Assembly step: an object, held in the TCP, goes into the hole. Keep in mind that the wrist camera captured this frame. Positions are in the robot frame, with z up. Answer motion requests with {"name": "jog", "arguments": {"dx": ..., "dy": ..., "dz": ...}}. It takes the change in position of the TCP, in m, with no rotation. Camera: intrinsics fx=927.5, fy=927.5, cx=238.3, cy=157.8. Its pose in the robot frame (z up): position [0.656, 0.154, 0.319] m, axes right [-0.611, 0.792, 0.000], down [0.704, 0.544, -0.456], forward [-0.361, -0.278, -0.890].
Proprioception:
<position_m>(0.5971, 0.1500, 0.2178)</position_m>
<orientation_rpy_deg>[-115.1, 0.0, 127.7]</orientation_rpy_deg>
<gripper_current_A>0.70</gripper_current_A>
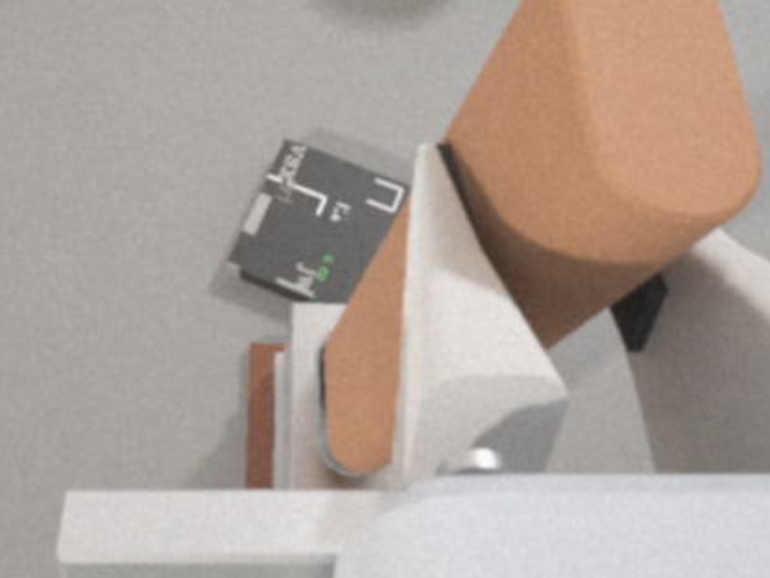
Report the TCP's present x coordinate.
0.5971
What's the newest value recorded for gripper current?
0.70 A
